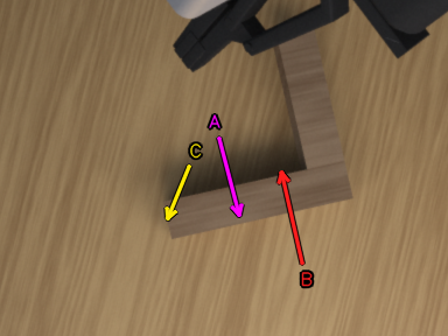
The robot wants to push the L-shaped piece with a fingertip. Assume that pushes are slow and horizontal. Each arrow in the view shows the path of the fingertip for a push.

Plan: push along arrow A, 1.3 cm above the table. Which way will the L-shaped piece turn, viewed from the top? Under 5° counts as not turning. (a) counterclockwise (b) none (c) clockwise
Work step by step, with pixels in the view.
The push goes from (219, 138) to (239, 215).
In the view, it goes mostly down.
The center of mass is at (278, 158).
The push's line passes left of the center of mass.
Pushing down, left of the center of mass, turns it counterclockwise.
Answer: a
